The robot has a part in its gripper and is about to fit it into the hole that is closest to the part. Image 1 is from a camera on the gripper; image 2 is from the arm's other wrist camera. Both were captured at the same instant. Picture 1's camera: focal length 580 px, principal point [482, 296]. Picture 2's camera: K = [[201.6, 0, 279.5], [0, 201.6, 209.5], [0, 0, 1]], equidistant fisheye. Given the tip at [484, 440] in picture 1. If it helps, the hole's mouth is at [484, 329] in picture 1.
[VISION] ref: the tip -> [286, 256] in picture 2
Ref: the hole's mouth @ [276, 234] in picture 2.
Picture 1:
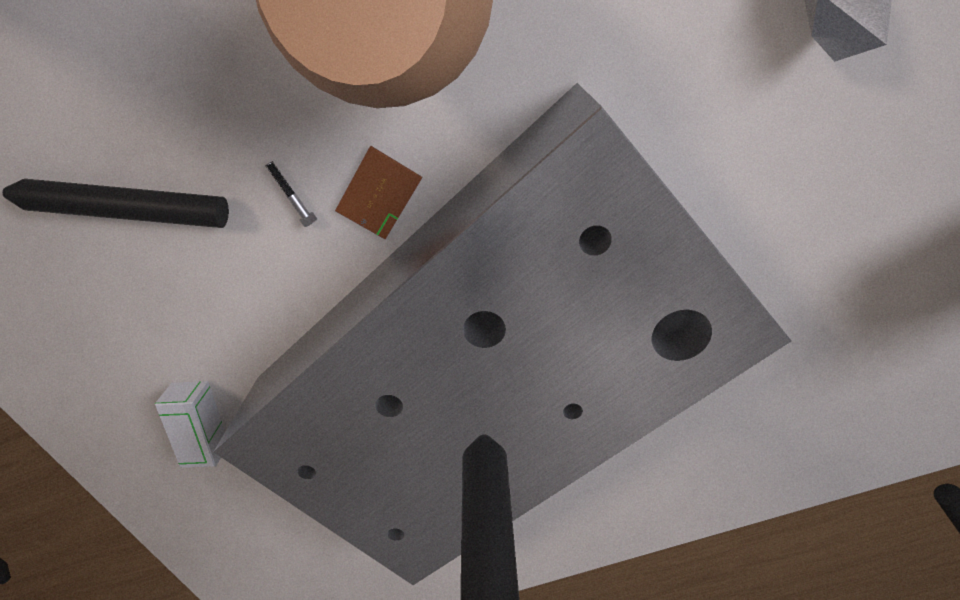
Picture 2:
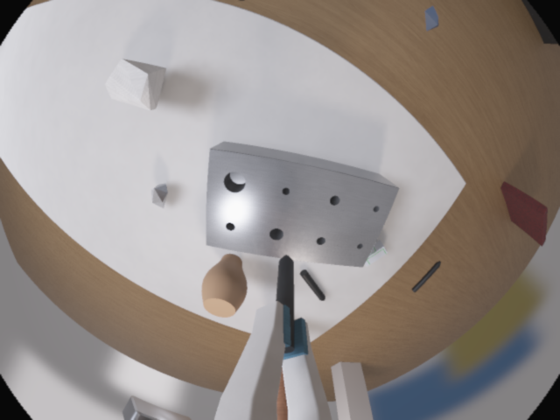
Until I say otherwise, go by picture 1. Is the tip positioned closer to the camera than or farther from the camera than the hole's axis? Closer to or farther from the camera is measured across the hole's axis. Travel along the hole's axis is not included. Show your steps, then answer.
Picture 1: tip at [484, 440], hole at [484, 329]
Picture 2: tip at [286, 256], hole at [276, 234]
Let g be the gap along the axis, d the offset away from picture 1's camera, and s the offset to the right in picture 1
s ≈ 0.0 mm
In picture 1 it looks 33.4 mm out along the axis: 0.51 g + 0.86 d = 33.4
In picture 2 it looks 19.6 mm out along the axis: 0.55 g - 0.51 d - 0.66 s = 19.6
Solving: g = 46.2 mm, d = 11.4 mm
Final answer: Farther

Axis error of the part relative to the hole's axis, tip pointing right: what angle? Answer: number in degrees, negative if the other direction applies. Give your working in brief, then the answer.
Tip at [484, 440]
50 mm back along its center line: [489, 587]
If it were straight, that would be at [483, 592]
The difference has a component of 5.8 px right
At about 4.47 px/mm, that's 5.8 / 4.47 = 1.3 mm
Its back end leans asin(1.3 / 50) = 1° that way, so its tip points left
Final answer: -1

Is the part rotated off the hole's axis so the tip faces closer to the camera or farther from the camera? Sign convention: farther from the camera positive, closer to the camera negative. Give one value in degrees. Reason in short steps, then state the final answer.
Tip at [484, 440]
50 mm back along its center line: [489, 587]
If it were straight, that would be at [483, 592]
The difference has a component of 5.6 px closer to the camera
At about 2.93 px/mm, that's 5.6 / 2.93 = 1.9 mm
Its back end leans asin(1.9 / 50) = 2° that way, so its tip points farther from the camera
Final answer: 2
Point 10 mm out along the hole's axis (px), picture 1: [484, 344]
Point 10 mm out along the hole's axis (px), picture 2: [276, 239]
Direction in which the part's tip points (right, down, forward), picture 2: [0.04, -0.45, 0.89]
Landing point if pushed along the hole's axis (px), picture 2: [285, 229]
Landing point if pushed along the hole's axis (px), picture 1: [484, 356]

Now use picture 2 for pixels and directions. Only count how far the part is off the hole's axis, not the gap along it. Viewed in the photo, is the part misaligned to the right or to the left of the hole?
Right

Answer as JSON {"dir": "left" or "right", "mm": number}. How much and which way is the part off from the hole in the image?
{"dir": "right", "mm": 9.4}

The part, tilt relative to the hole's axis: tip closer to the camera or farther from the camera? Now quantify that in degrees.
0°
